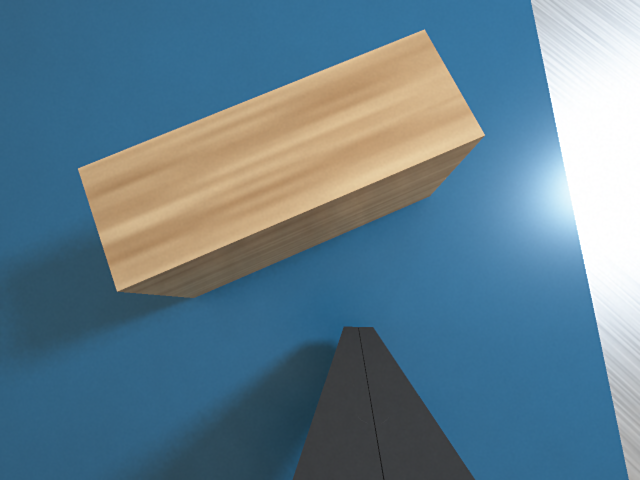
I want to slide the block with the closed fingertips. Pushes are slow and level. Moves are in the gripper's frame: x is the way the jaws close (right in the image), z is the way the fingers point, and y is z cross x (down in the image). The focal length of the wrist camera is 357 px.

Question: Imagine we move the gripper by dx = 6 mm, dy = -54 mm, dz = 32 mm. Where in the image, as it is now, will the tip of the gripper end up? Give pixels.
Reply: (370, 164)

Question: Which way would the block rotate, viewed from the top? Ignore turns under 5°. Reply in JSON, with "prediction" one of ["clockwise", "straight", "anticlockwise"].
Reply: {"prediction": "anticlockwise"}

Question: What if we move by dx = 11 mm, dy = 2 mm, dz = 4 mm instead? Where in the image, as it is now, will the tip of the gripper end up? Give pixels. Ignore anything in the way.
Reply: (388, 339)
